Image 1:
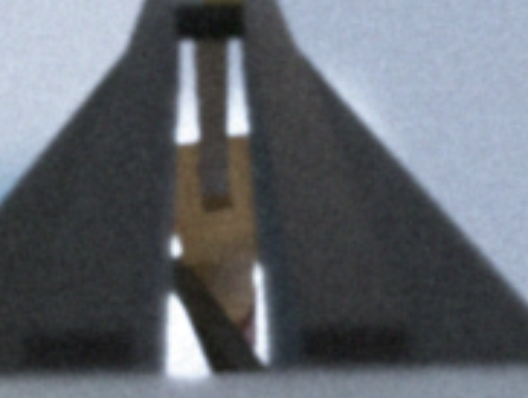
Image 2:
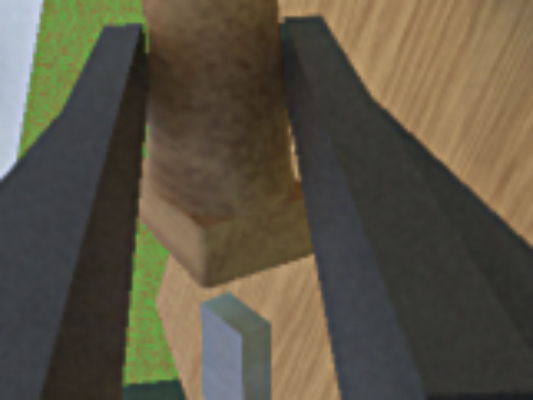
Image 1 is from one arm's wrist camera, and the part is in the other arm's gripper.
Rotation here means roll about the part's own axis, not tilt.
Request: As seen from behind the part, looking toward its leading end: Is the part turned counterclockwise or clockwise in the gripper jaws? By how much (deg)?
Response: counterclockwise, 26 degrees
